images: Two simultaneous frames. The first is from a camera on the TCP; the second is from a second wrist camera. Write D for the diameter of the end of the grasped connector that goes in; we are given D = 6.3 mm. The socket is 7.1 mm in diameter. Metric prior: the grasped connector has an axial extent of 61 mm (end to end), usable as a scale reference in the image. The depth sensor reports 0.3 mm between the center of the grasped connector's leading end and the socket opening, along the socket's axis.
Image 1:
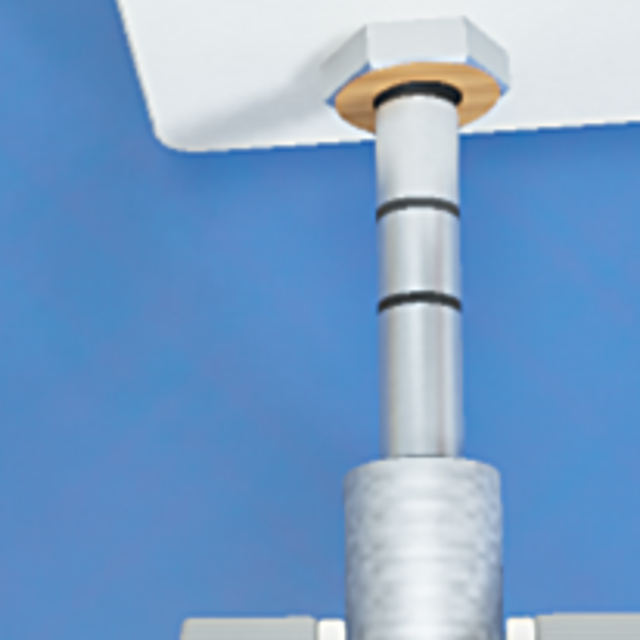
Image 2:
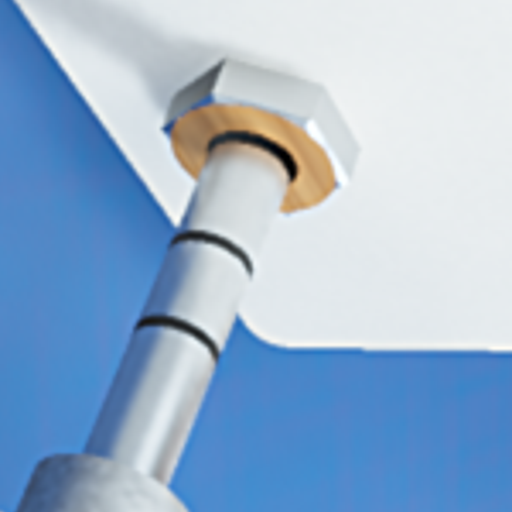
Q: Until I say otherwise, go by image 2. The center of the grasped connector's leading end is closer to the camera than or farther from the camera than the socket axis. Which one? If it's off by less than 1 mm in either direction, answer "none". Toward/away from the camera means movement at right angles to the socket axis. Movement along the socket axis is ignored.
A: none

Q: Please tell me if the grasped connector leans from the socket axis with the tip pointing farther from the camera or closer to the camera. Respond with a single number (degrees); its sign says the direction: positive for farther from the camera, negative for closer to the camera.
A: 3
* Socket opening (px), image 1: (417, 100)
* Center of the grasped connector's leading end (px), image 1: (416, 103)
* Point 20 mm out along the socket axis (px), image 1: (436, 345)
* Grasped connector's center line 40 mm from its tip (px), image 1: (424, 609)
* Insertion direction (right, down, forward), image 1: [-0.07, -0.98, 0.20]
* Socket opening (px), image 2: (252, 159)
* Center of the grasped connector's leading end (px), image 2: (251, 161)
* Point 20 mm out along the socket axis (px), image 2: (168, 389)
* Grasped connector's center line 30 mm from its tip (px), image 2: (111, 501)
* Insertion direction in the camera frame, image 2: [0.35, -0.88, 0.33]
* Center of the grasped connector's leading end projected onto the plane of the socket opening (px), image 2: (252, 158)
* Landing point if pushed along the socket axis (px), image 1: (415, 100)
